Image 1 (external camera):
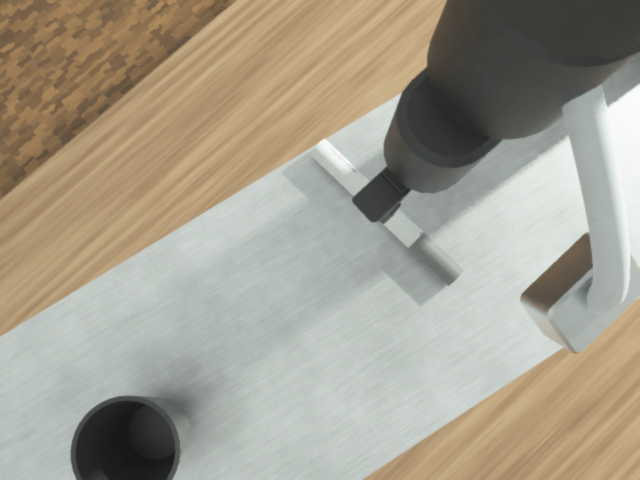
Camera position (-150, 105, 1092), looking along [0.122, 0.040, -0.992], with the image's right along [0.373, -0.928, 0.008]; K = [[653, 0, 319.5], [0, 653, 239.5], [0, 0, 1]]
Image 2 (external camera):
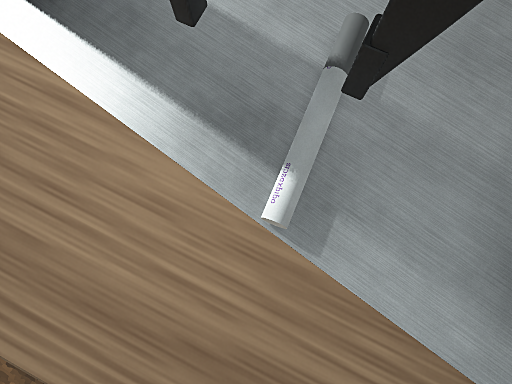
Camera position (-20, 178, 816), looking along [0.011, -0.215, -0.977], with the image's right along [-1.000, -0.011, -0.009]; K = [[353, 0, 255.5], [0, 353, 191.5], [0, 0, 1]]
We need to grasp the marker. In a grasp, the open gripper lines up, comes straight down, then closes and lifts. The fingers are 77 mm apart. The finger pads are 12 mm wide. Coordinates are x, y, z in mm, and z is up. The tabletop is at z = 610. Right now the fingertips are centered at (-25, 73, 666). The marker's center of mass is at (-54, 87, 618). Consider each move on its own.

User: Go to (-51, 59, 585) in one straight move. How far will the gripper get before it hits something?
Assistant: About 60 mm

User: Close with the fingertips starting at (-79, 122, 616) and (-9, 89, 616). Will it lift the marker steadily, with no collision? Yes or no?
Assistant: Yes

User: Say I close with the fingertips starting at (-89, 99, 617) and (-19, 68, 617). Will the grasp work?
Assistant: Yes.

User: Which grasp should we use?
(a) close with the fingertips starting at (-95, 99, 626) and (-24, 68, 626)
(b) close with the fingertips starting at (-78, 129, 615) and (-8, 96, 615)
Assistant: (b)
